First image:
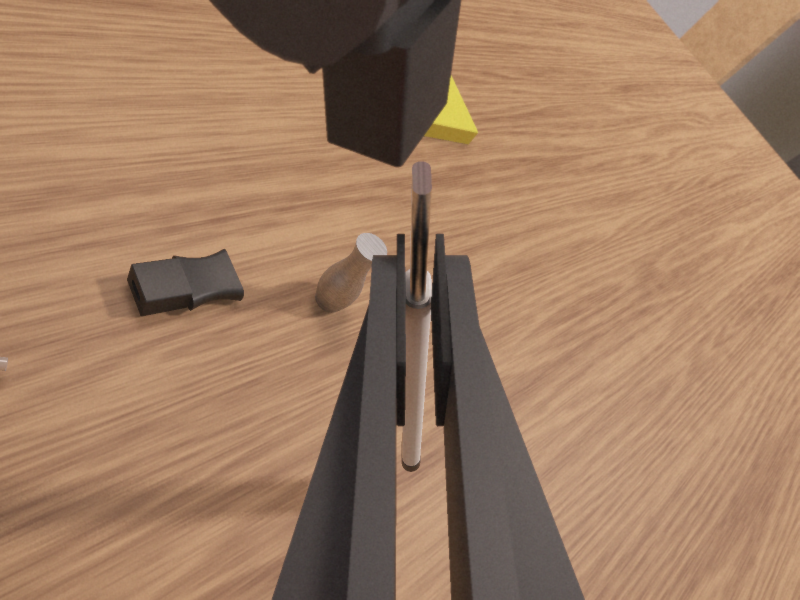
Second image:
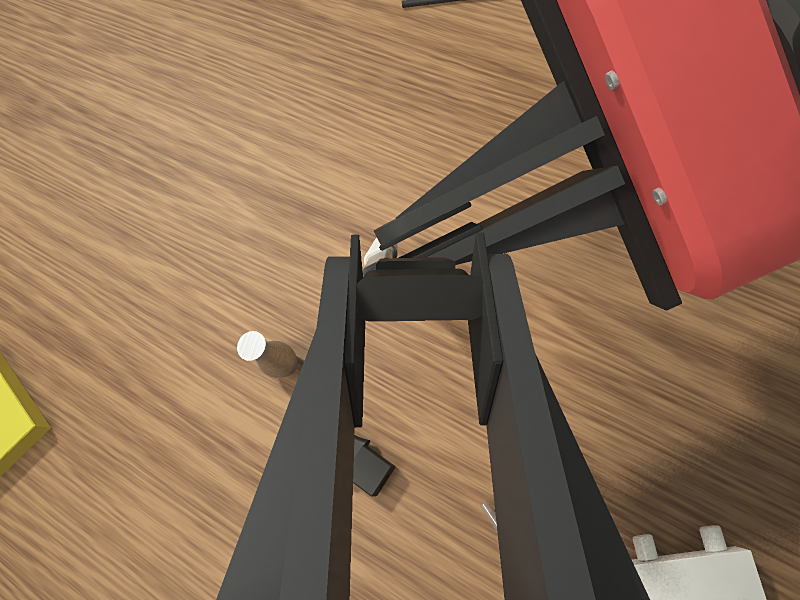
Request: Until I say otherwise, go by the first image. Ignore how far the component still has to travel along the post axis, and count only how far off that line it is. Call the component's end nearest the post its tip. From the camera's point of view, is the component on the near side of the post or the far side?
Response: The near side.

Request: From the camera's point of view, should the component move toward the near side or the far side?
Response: Toward the far side.

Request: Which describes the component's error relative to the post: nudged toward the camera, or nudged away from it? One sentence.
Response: It's nudged toward the camera.

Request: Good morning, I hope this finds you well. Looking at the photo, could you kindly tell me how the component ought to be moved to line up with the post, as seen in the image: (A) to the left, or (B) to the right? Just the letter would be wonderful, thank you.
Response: B

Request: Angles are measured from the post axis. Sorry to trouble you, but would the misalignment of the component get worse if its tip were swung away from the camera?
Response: Yes

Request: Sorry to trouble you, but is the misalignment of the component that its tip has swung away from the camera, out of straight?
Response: Yes

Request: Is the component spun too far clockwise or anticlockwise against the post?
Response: clockwise

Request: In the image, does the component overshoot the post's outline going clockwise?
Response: Yes.

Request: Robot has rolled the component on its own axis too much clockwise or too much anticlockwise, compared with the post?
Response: clockwise

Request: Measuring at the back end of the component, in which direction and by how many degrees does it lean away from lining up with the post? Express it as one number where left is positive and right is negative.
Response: -2.9°

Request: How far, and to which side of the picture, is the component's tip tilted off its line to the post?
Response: 2.9° to the left
